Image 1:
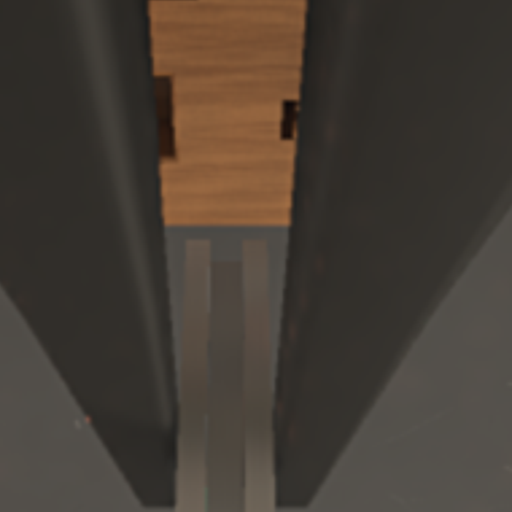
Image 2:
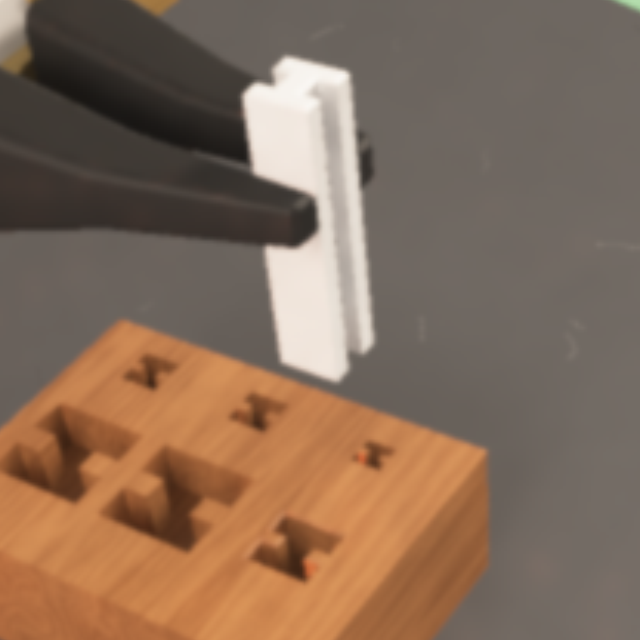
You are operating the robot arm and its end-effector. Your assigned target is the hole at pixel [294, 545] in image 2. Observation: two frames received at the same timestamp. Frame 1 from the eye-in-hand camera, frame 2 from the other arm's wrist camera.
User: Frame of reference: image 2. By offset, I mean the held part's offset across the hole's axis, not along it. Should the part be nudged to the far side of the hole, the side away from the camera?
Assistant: No

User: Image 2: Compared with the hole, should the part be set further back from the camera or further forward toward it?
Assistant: Further forward

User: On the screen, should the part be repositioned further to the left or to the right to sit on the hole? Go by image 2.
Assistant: It should be repositioned further to the left.

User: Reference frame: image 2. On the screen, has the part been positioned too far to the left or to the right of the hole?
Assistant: It has been positioned too far to the right.

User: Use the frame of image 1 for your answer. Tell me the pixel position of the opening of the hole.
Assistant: (135, 121)

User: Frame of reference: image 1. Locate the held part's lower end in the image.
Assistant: (226, 272)

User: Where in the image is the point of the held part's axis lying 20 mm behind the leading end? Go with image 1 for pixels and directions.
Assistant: (226, 359)

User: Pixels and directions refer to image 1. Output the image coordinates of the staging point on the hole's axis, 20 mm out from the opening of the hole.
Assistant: (129, 188)

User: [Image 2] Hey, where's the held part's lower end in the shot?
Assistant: (327, 354)

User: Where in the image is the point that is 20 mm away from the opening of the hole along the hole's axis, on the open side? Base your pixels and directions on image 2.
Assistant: (284, 480)

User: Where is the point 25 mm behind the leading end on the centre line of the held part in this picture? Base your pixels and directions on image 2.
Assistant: (315, 253)

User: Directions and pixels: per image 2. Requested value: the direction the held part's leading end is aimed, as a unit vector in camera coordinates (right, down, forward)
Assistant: [0.10, 0.66, 0.75]

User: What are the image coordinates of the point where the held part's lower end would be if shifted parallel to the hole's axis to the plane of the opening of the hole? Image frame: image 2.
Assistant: (344, 495)

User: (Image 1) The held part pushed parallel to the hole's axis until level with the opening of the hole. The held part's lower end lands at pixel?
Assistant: (227, 127)
